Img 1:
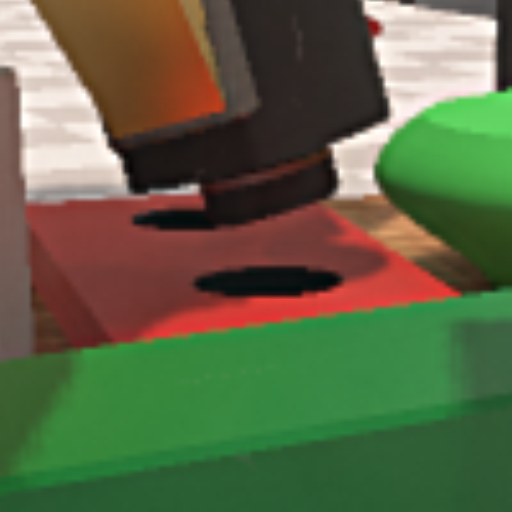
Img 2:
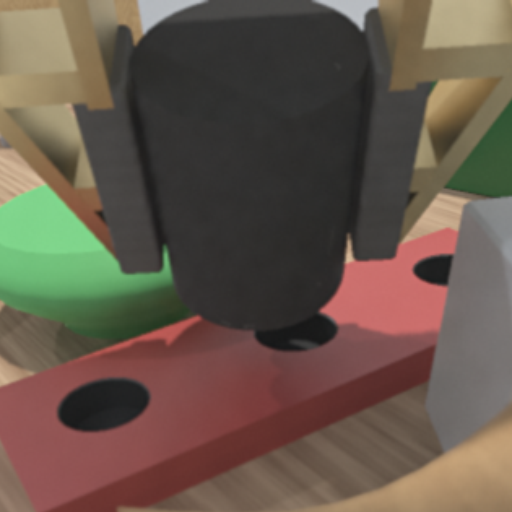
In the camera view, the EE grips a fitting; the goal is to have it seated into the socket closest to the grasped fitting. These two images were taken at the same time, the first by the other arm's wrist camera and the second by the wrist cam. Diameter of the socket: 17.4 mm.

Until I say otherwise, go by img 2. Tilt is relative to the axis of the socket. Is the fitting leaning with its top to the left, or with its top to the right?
Top to the right
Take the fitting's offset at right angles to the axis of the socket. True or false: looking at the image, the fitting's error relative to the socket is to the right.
False
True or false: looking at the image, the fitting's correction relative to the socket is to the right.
True
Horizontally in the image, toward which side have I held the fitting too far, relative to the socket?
The left.
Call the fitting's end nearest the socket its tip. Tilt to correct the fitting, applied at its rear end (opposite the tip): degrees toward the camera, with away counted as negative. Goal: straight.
-15°
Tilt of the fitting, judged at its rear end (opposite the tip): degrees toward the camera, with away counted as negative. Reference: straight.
15°
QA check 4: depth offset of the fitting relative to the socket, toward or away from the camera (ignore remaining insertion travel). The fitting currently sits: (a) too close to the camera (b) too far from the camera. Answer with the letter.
a
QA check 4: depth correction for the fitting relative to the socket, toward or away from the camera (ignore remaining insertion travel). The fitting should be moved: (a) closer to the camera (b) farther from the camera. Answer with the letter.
b
